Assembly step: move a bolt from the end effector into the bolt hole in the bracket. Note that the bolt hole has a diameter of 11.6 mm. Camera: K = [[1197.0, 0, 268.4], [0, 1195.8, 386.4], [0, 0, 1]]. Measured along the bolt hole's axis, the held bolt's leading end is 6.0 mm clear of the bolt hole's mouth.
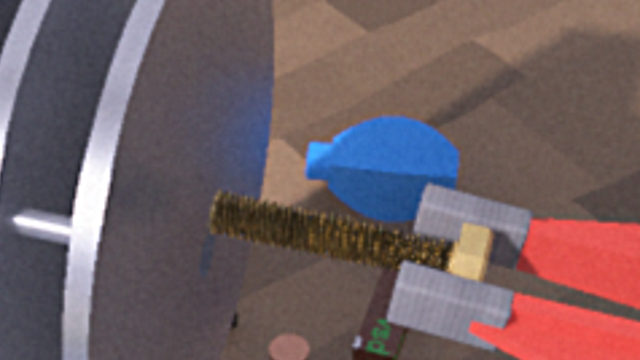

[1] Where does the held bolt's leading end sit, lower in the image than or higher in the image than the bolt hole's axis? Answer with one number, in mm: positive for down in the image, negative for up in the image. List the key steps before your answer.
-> Leading end at x=214, y=211, bolt hole at x=207, y=254
Gap along the axis ≈ 6.0 mm
Pushed straight in, it lands at x=188, y=205
Its miss has a component of 43.9 px up in the image
Scale that way ≈ 4.42 px/mm
Offset = 43.9 / 4.42 = 9.9 mm
Answer: -9.9

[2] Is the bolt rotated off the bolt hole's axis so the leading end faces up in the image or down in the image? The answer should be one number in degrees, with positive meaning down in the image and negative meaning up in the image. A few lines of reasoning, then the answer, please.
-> Leading end at x=214, y=211
50 mm back along its center line: x=442, y=261
If it were straight, that would be at x=442, y=258
The difference has a component of 2.8 px down in the image
At about 4.8 px/mm, that's 2.8 / 4.8 = 0.6 mm
Its back end leans asin(0.6 / 50) = 1° that way, so its leading end points up in the image
Answer: -1

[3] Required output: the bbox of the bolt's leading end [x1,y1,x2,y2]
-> [208, 189, 221, 233]

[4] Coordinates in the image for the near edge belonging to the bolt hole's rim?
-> x=201, y=253

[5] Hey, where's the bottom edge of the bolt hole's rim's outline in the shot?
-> x=202, y=278

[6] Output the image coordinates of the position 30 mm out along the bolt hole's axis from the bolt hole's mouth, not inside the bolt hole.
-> x=329, y=280

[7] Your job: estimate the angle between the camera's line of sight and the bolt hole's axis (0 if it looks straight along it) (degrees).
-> 76°
